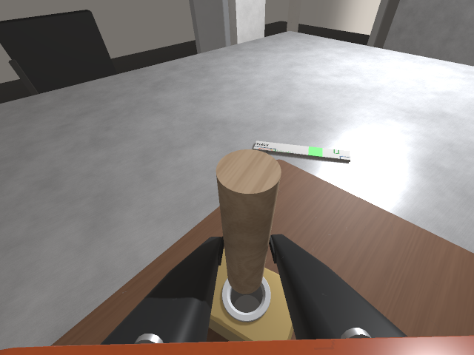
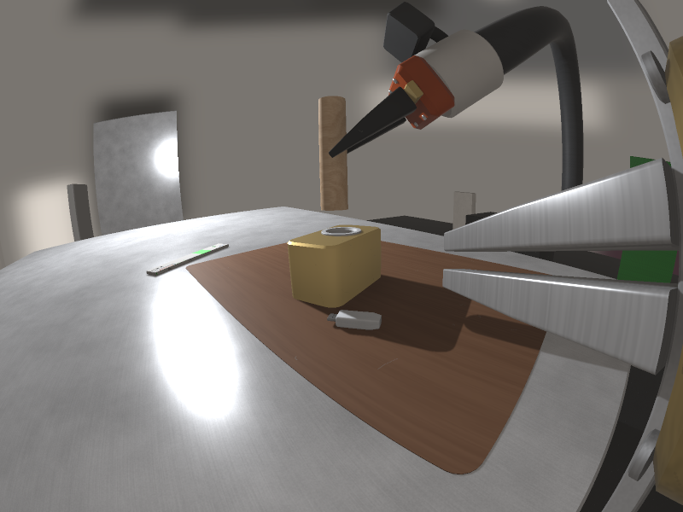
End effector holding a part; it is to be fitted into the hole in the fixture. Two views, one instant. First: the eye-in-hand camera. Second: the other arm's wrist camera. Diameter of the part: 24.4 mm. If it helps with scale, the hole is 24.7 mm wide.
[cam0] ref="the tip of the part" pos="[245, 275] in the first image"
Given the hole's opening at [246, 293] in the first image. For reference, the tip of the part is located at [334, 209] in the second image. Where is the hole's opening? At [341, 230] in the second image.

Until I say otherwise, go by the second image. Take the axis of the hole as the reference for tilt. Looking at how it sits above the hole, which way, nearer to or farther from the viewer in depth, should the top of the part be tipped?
Toward the viewer

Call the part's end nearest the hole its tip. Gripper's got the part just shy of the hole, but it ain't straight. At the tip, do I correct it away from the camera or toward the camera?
Away

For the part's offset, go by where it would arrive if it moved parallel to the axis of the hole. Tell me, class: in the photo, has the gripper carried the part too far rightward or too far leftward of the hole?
It has carried it too far leftward.

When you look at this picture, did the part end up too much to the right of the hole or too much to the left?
left

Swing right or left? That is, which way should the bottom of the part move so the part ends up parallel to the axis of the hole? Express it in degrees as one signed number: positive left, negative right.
-1

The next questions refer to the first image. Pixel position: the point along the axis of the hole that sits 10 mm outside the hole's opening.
[245, 288]

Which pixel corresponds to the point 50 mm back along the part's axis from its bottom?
[246, 238]

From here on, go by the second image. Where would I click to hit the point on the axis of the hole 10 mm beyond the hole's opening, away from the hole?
[340, 219]

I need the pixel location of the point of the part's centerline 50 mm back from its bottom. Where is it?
[333, 153]

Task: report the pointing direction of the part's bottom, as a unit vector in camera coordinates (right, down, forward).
[0.02, 0.97, 0.24]

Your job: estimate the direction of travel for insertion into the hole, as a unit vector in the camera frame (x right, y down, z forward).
[0.04, 0.96, 0.27]

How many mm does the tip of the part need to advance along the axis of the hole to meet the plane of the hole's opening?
19.2 mm

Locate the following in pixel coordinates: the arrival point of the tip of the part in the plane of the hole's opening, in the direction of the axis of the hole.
[335, 230]

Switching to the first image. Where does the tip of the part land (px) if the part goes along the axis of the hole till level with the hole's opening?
[245, 285]
